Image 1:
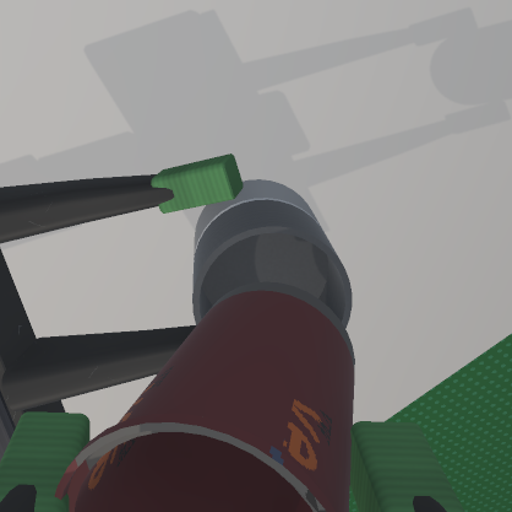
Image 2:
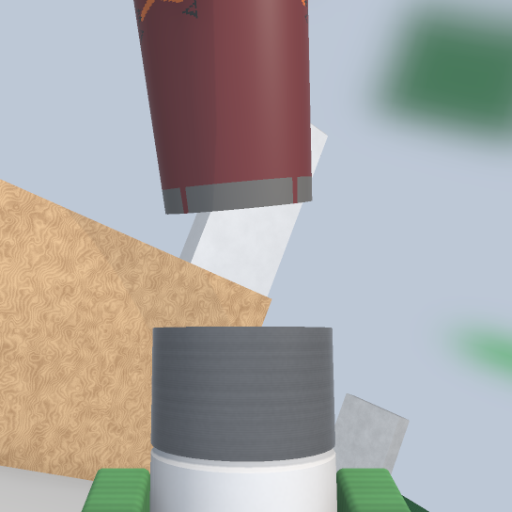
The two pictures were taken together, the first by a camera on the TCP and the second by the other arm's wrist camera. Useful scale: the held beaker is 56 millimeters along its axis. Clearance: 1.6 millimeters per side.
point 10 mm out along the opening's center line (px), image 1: (276, 321)
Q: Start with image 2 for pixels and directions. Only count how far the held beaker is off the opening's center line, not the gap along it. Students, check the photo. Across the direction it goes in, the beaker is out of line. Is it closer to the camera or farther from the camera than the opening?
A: Closer
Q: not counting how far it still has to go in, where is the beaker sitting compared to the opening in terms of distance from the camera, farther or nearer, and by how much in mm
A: nearer, 2 mm
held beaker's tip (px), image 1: (274, 357)
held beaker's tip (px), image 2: (238, 207)
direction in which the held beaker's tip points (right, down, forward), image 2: [0.09, 0.99, 0.14]
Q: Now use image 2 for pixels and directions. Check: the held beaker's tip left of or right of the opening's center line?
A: left
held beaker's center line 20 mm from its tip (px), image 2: (230, 113)
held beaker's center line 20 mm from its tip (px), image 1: (253, 410)
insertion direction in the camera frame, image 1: [0.01, -0.21, 0.98]
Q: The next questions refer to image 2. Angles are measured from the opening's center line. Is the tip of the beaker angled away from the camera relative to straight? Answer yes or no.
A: yes
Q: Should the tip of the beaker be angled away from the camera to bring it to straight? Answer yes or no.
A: no
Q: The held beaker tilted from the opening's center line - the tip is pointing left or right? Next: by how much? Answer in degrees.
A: 5° right
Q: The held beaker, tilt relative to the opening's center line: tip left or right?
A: right
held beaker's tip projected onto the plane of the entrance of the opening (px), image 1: (262, 302)
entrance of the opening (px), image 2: (241, 328)
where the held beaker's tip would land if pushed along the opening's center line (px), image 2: (238, 328)
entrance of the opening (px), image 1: (272, 302)
